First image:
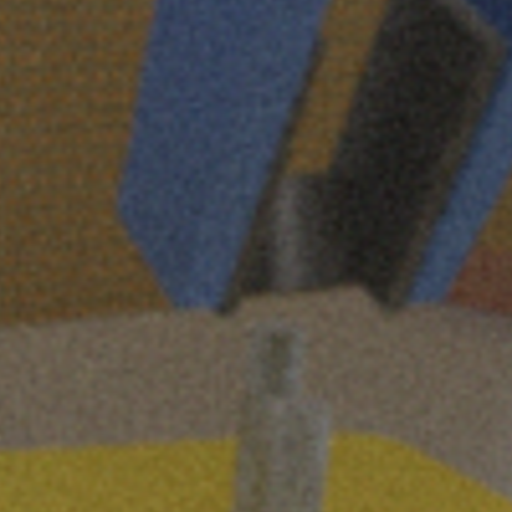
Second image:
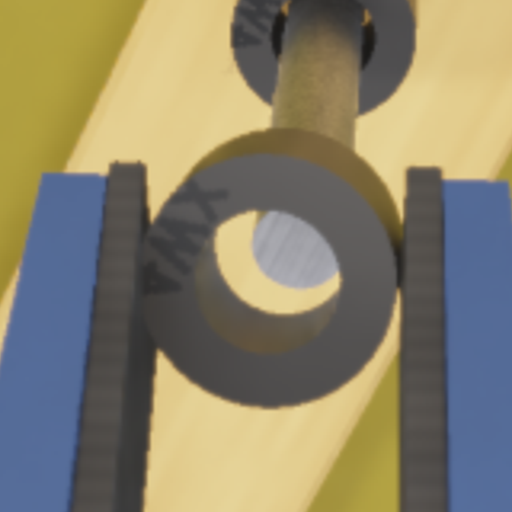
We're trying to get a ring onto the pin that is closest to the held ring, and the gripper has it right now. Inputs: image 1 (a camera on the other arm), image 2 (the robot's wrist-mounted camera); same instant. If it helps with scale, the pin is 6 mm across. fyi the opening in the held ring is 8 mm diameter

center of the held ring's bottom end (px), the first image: (278, 293)
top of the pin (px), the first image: (298, 404)
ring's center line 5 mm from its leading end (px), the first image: (274, 237)
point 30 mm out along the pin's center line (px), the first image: (331, 59)
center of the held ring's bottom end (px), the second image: (283, 247)
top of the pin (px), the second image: (299, 246)
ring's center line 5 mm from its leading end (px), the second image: (275, 264)
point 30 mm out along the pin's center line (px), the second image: (269, 504)
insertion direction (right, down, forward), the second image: [0.05, -0.41, 0.91]
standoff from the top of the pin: 9.1 mm
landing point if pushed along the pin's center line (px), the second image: (292, 181)
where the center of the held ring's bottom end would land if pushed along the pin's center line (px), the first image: (269, 392)

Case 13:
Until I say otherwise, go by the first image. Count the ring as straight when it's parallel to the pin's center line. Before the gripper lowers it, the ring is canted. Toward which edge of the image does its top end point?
Left

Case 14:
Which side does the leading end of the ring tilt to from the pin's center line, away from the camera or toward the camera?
toward

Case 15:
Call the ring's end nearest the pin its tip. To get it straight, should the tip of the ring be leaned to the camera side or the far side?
Lean it 12° to the far side.

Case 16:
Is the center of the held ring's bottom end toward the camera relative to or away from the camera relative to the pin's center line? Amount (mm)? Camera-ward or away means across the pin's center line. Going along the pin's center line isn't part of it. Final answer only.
away, 3.6 mm

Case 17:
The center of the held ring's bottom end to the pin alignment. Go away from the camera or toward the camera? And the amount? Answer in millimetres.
toward, 3.6 mm
